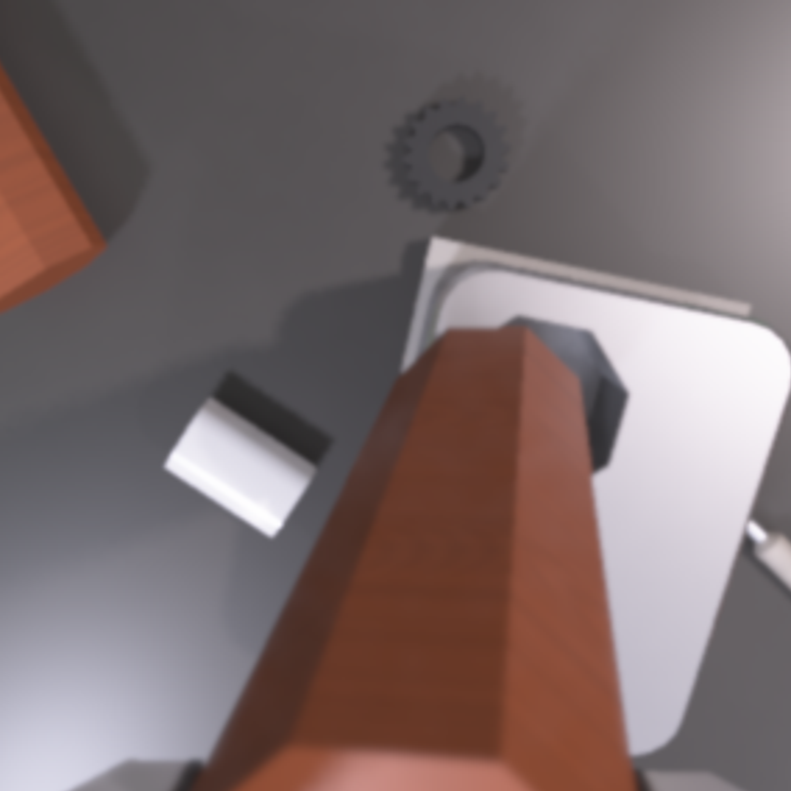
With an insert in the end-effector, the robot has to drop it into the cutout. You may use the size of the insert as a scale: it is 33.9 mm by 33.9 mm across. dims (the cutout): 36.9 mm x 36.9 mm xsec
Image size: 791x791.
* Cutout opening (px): [531, 411]
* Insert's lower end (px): [485, 415]
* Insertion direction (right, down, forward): [0.10, -0.24, 0.97]
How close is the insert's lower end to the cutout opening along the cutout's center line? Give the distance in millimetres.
Unclear when looking along the axis: about 1 to 25 mm. A side view would help.
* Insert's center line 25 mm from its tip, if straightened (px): [495, 438]
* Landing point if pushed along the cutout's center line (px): [479, 401]
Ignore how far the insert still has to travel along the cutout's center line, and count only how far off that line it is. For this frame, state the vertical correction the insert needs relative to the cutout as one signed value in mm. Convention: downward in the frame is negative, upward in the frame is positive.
-2 mm
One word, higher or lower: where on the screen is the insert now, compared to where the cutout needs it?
higher
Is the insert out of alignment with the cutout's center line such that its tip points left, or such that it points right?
Right
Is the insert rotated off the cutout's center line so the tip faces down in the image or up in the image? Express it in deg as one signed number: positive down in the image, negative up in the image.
-7
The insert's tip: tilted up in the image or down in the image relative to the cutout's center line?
Up
